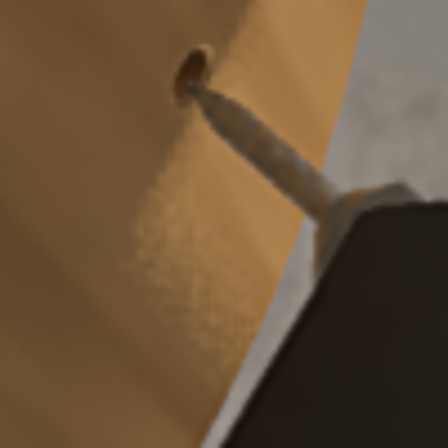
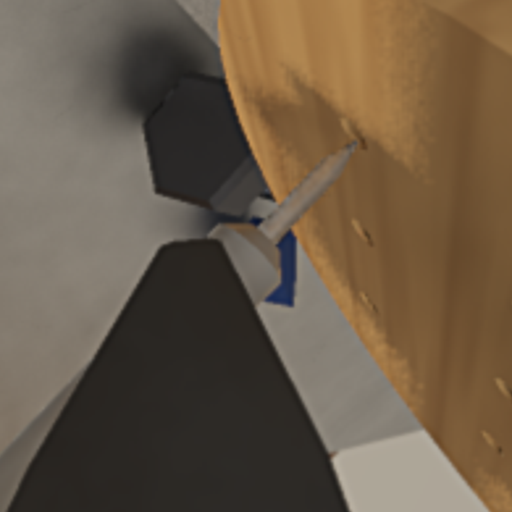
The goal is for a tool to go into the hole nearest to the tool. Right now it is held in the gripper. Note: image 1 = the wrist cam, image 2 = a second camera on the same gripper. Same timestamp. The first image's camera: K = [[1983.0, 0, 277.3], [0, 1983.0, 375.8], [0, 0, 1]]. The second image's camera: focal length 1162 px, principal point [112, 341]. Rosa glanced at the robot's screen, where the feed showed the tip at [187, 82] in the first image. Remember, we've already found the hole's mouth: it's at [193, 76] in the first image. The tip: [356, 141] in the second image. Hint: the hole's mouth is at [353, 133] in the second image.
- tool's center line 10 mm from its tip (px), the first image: [301, 183]
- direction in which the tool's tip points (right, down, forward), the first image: [-0.67, -0.64, 0.38]
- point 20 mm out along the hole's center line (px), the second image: [186, 258]
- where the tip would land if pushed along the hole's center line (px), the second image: [358, 139]
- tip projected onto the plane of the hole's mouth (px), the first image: [185, 81]
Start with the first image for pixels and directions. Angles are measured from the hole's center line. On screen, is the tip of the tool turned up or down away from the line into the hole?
up
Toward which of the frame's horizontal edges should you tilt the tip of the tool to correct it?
Toward the bottom edge
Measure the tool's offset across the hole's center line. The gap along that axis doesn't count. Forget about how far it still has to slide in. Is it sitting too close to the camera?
Yes
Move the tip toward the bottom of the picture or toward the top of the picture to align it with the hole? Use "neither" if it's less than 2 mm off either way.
neither
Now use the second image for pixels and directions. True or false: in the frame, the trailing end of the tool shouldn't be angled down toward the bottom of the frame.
True
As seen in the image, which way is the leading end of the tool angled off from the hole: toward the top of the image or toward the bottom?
top
